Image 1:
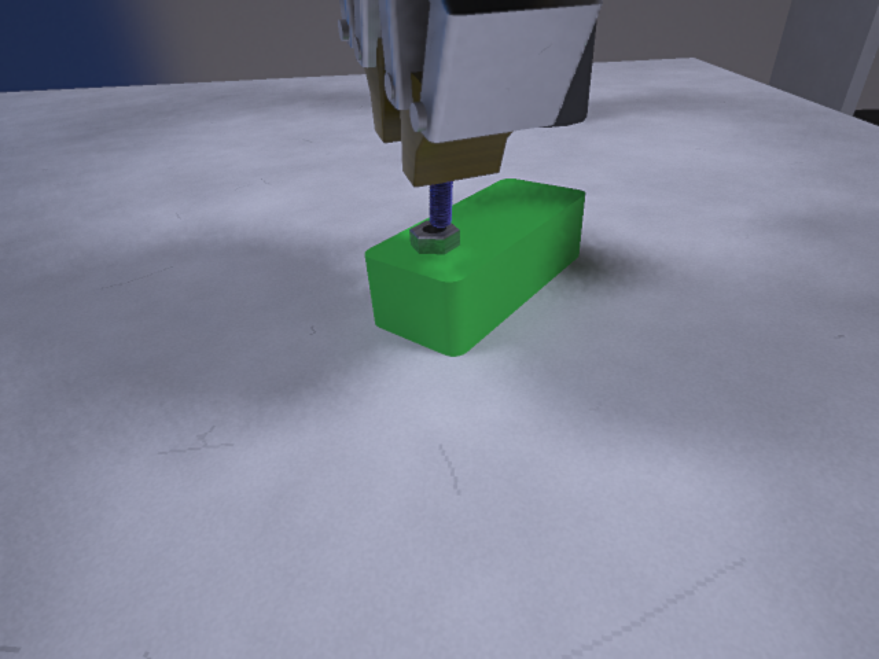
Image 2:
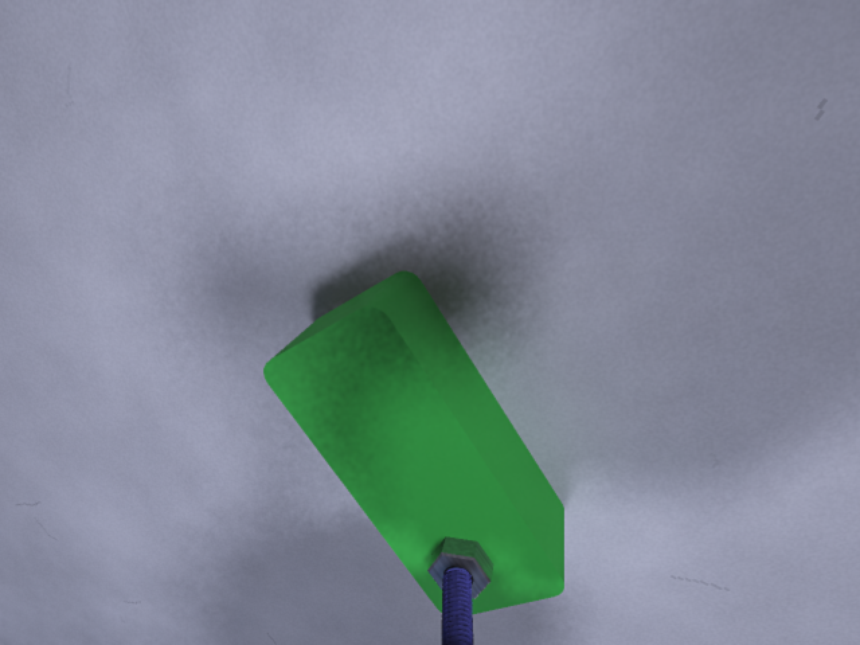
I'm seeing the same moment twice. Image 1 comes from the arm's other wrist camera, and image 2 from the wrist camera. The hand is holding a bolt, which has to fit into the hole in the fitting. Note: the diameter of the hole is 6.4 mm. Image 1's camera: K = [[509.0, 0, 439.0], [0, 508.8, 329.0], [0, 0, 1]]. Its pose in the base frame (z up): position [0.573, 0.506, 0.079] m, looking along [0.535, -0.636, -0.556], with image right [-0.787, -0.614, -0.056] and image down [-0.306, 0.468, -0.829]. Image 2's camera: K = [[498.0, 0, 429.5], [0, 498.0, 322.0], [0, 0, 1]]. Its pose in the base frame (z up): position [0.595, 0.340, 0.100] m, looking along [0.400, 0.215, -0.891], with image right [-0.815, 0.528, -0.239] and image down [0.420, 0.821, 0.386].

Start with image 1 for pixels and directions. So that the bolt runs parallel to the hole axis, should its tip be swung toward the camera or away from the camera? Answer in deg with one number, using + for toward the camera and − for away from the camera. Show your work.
If it were straight, the bolt would be seen about 68° from end-on
It's seen about 58° from end-on
Its tail end leans 68 - 58 = 10° toward the camera, so its tip points away from the camera
So: 10

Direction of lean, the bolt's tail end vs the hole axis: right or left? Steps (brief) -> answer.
Tip at [440, 221]
10 mm back along its center line: [441, 187]
If it were straight, that would be at [438, 184]
The difference has a component of 2.6 px right
At about 3.98 px/mm, that's 2.6 / 3.98 = 0.7 mm
Its tail end leans asin(0.7 / 10) = 4° that way, so its tip points left
So: Right
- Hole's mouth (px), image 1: [434, 228]
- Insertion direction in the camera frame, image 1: [0.06, 0.83, 0.56]
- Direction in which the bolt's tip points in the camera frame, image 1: [-0.02, 0.71, 0.70]
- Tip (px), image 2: [456, 577]
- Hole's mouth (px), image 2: [458, 577]
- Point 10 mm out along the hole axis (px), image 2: [448, 621]
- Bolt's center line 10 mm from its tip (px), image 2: [457, 623]
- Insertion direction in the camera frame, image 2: [0.24, -0.39, 0.89]
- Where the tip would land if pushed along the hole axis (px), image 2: [458, 571]
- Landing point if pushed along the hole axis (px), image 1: [440, 227]
